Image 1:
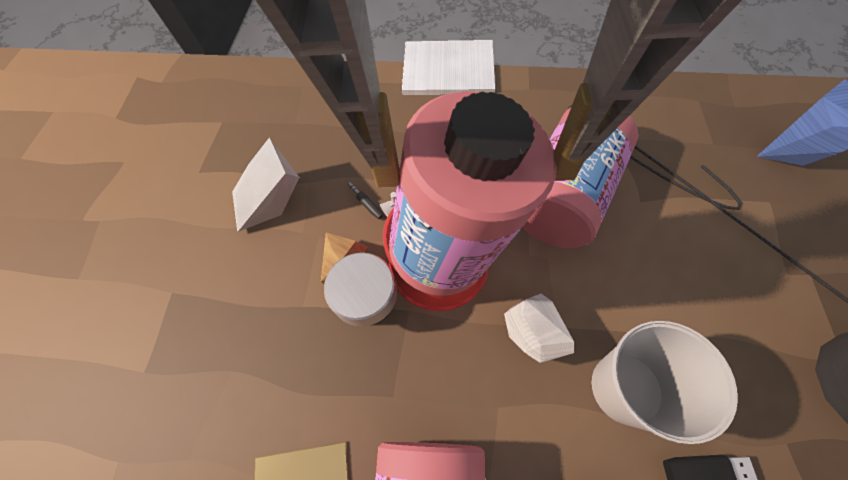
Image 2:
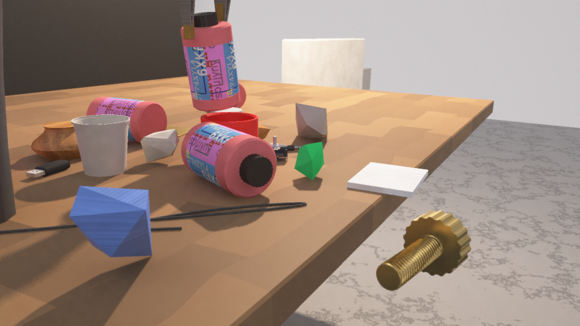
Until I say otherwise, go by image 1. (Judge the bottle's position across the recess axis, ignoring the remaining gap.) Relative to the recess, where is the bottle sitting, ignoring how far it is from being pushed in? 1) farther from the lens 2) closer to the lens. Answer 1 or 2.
2

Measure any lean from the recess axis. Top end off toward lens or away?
toward

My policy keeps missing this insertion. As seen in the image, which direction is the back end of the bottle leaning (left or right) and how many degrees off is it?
Right, 11 degrees

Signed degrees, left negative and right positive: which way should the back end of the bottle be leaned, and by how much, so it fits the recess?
-11°
